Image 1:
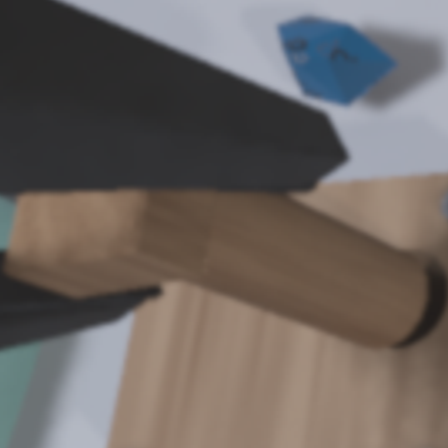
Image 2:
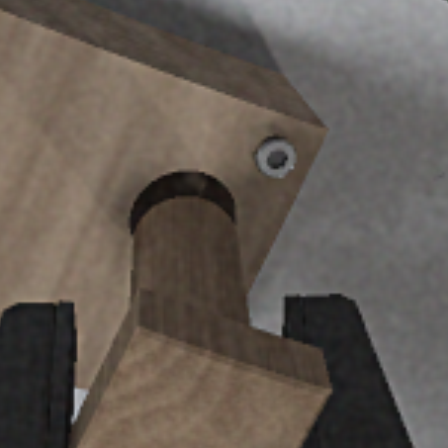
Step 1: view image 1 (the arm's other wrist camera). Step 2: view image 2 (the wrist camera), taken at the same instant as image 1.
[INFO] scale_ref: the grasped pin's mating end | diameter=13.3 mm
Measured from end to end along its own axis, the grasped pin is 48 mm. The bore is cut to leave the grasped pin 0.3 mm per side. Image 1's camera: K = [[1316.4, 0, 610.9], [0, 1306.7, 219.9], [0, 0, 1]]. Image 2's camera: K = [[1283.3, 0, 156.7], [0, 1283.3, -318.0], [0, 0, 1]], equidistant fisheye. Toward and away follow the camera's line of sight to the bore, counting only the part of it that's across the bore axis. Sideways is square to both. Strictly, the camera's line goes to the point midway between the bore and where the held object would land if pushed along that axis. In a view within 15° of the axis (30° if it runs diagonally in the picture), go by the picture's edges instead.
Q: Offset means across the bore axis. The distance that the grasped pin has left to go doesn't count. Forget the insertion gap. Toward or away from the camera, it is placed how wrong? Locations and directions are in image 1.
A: Too much toward the camera
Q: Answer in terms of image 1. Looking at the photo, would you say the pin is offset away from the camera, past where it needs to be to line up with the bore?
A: No
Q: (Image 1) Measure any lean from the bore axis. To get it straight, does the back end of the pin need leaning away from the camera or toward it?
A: Toward the camera
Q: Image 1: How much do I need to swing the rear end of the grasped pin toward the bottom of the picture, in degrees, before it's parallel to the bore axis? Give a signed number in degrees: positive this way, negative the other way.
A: -6
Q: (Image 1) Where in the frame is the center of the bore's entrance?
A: [402, 298]
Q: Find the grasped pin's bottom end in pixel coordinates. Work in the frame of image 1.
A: [388, 300]
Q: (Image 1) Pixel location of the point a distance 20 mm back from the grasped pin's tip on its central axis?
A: [279, 254]
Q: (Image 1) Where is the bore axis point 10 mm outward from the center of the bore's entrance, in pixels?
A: [363, 273]
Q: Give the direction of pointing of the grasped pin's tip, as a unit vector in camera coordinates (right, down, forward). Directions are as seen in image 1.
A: [0.50, 0.32, 0.81]
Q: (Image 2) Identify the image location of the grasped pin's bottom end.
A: [185, 242]
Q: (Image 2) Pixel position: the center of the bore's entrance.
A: [183, 219]
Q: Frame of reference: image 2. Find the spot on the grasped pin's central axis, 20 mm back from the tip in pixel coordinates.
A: [188, 312]
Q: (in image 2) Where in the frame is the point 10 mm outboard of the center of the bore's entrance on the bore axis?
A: [197, 252]
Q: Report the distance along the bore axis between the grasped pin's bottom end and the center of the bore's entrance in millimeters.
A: 3.8 mm
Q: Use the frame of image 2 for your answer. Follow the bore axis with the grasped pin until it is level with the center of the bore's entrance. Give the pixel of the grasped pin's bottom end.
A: [180, 229]
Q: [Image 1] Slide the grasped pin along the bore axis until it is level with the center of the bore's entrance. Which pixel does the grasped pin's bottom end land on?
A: [402, 309]
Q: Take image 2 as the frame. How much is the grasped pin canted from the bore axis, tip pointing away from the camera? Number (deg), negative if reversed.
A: +6
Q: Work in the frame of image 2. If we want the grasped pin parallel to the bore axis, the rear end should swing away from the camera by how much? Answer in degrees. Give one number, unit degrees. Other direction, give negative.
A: +6
